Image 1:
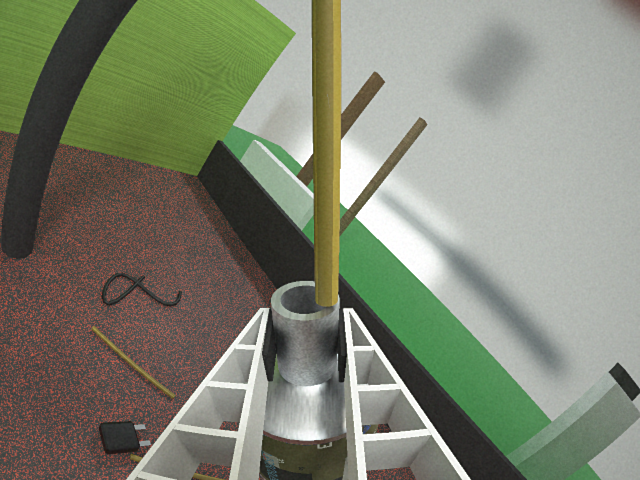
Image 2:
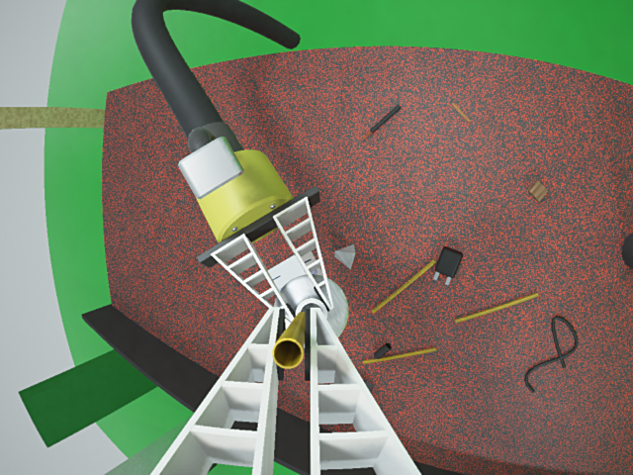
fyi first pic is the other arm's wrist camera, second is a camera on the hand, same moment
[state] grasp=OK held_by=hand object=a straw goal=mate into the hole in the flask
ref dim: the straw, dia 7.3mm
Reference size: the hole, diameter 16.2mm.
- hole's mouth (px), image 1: (305, 298)
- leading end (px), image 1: (326, 299)
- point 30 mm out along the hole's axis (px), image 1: (303, 211)
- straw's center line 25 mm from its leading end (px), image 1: (326, 226)
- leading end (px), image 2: (301, 316)
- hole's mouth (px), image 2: (311, 314)
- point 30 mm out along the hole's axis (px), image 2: (311, 316)
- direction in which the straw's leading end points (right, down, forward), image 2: [-0.02, 0.19, 0.98]
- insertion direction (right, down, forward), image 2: [-0.02, 0.18, 0.98]
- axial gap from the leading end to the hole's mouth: 1.2 mm
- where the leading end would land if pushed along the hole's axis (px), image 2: (301, 316)
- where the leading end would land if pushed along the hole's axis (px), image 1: (326, 302)
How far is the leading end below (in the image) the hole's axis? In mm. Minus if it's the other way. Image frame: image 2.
1.7
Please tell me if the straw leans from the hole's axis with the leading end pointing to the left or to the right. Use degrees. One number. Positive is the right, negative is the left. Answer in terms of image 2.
0
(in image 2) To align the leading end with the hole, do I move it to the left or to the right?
right
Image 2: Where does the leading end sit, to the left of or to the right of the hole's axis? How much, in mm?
7.0 mm left
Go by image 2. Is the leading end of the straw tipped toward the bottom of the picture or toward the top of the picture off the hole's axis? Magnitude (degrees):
1° down
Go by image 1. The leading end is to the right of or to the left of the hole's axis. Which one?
right
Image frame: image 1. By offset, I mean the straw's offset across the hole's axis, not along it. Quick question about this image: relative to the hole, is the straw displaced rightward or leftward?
It's displaced rightward.
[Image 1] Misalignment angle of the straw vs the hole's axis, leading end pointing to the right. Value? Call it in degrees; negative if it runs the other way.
0
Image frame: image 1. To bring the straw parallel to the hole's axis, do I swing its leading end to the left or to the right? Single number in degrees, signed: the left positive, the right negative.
0
